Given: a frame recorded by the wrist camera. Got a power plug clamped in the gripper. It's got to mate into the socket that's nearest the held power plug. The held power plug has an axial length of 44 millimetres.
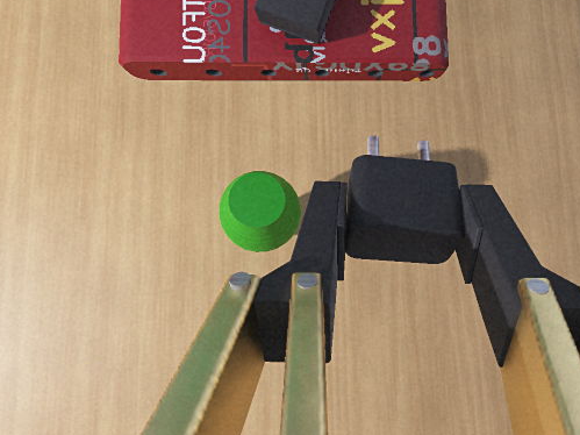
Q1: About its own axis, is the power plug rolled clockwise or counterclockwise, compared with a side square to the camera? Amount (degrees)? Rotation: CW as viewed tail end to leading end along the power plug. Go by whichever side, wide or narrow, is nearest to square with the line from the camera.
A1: Clockwise, 13 degrees

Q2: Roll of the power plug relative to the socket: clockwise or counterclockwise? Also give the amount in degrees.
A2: Clockwise, 3 degrees

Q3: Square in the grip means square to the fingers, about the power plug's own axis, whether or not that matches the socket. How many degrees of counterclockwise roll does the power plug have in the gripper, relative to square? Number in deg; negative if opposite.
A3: -7

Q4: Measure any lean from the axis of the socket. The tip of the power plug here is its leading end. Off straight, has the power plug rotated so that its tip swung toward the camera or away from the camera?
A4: Away from the camera

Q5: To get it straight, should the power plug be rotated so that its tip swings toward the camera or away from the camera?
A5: Toward the camera

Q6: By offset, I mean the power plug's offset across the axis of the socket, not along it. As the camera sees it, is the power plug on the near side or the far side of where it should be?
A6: the far side
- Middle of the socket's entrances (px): (401, 73)
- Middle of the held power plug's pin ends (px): (398, 140)
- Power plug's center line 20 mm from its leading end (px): (400, 184)
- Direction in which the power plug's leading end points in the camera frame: [0.02, -0.85, 0.52]
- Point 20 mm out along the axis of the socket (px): (403, 127)
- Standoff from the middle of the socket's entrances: 23.1 mm
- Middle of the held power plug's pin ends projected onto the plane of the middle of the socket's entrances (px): (396, 81)
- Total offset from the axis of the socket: 7.2 mm
